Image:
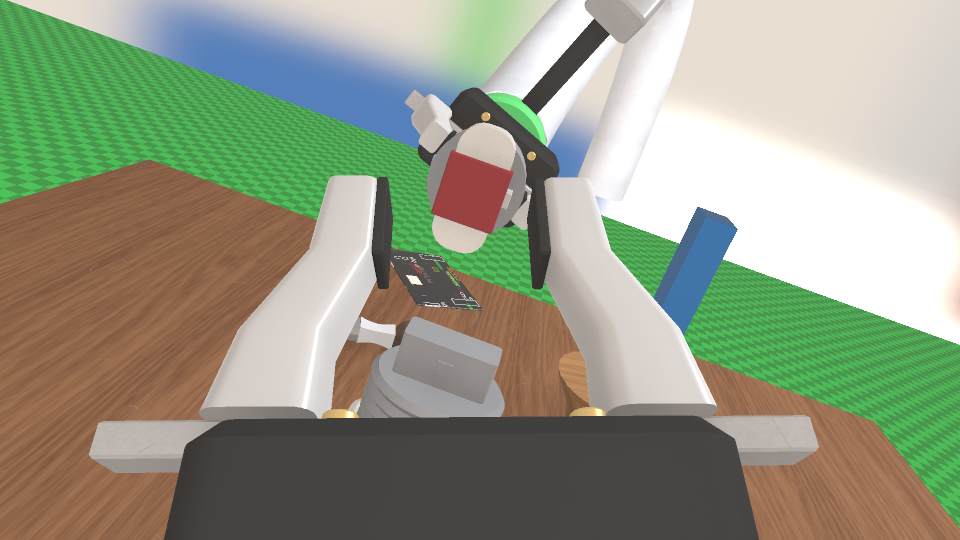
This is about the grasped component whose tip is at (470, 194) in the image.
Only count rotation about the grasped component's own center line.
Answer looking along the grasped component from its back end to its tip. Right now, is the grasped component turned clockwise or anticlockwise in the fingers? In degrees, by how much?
Clockwise, 20.9°
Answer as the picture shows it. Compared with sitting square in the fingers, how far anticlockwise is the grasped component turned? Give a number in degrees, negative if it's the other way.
20.9
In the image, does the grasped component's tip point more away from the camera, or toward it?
Toward
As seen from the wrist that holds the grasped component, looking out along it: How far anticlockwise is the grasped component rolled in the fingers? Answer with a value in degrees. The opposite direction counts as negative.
-20.9
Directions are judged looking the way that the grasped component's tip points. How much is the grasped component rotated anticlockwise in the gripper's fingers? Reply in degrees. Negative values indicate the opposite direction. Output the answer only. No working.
-20.9
